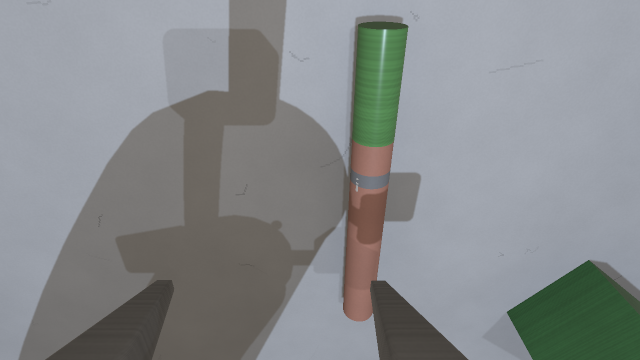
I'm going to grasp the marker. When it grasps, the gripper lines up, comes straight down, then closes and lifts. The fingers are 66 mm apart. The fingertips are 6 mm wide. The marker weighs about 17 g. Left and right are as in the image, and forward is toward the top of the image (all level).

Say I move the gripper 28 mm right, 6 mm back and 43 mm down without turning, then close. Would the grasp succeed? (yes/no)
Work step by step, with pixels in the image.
Open fingertips: (271, 216) and (418, 217)
Their height above the table: 6 mm
Way in: clear.
The fingers overlap it by 10 mm from their tips.
Width at the pads: 16 mm
Once gripped, the pads press on it head-on.
Weight: about 17 g
Center of mass: (367, 200), 11 mm horizontally from the middle of where it's gripped
The pads can hold that.
Answer: yes

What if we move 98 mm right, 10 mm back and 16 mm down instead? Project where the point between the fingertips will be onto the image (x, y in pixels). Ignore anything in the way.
(528, 267)

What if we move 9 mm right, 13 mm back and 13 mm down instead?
(300, 281)

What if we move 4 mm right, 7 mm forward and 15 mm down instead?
(287, 239)
